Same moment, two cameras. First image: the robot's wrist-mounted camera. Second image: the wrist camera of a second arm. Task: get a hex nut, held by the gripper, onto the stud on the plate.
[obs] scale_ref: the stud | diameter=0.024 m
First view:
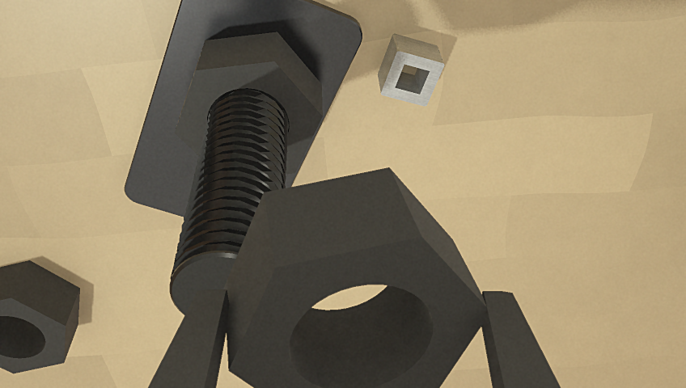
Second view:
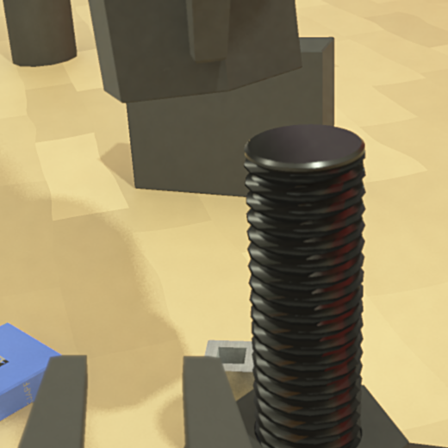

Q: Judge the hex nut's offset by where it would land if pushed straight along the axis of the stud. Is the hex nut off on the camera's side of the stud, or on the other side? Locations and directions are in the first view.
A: the camera's side
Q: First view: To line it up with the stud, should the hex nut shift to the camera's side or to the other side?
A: the other side
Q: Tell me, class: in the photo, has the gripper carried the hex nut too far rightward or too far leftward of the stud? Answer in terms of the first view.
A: It has carried it too far rightward.
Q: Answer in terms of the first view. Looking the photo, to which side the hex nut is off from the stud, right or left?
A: Right
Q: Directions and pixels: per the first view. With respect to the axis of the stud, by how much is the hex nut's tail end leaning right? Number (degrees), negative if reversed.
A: +8.1
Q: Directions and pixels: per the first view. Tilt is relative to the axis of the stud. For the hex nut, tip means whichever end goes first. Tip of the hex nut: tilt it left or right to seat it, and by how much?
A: Right by 8.1°
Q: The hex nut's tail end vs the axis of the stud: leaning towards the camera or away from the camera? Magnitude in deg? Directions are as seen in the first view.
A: towards, 3.8°
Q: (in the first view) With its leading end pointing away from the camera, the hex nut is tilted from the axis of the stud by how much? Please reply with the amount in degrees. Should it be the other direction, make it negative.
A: +3.8
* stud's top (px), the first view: (223, 294)
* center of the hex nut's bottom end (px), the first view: (339, 262)
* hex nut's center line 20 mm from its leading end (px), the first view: (361, 339)
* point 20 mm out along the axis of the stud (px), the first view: (213, 371)
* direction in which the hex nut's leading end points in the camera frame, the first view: [-0.18, -0.55, 0.82]
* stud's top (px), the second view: (303, 142)
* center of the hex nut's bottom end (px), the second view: (198, 80)
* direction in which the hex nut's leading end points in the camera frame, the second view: [0.17, 0.94, 0.29]
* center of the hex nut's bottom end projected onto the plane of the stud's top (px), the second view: (201, 115)
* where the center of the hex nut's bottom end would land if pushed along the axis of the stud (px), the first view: (338, 235)
